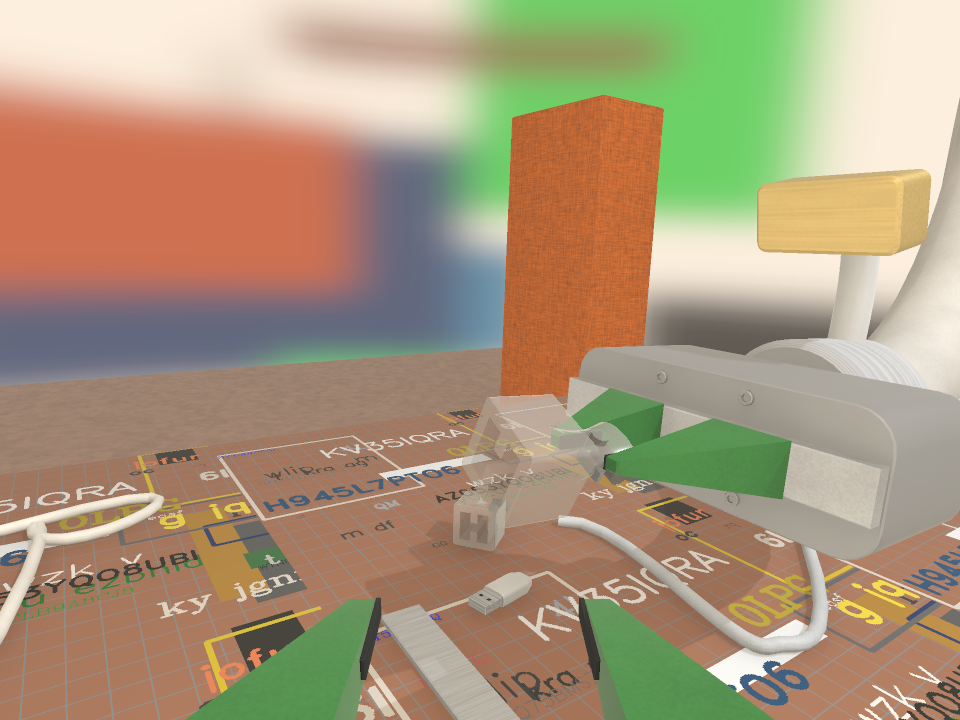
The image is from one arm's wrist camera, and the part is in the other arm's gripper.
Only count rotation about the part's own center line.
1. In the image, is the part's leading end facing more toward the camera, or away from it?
Toward
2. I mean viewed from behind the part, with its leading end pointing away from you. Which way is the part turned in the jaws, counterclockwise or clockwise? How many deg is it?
25° counterclockwise
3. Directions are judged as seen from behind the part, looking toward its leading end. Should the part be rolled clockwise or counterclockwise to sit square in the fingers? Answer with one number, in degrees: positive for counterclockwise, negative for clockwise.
-25
